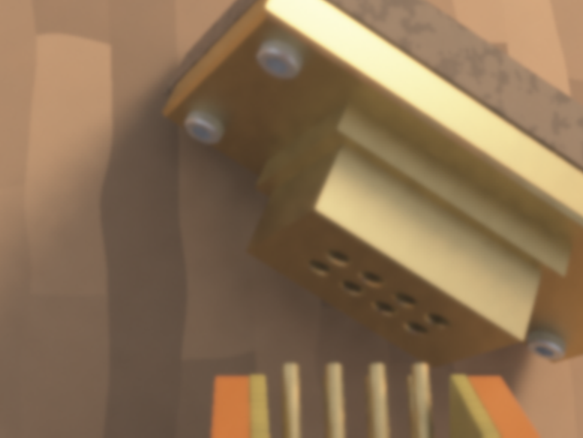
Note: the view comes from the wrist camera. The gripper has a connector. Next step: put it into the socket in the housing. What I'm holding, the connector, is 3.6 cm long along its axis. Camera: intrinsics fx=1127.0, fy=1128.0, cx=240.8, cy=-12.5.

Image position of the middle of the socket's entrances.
(378, 294)

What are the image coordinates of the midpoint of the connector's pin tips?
(353, 371)

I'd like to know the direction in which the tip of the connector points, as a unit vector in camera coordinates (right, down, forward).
[0.00, -0.83, 0.55]

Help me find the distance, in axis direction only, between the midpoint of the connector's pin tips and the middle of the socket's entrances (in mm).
11

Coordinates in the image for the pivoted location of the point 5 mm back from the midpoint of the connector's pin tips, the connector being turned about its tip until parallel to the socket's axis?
(339, 410)

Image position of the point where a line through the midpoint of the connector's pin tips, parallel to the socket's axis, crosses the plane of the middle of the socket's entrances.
(381, 292)

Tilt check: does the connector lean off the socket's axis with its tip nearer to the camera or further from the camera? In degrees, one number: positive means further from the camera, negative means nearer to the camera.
-5

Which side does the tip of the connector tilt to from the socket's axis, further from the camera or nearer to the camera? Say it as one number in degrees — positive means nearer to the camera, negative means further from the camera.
5

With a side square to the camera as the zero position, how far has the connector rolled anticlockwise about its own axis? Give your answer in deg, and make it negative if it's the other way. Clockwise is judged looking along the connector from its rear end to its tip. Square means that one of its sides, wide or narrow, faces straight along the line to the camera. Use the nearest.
-6

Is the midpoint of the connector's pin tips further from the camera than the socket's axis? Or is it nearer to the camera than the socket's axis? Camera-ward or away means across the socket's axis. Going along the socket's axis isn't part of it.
Nearer

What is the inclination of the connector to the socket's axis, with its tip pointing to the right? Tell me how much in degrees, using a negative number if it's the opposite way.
-23

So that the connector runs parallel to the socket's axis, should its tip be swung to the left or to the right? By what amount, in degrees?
23° right

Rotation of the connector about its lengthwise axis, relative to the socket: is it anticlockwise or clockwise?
Anticlockwise

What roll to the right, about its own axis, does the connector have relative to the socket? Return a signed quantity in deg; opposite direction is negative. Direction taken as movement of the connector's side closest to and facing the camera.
-25
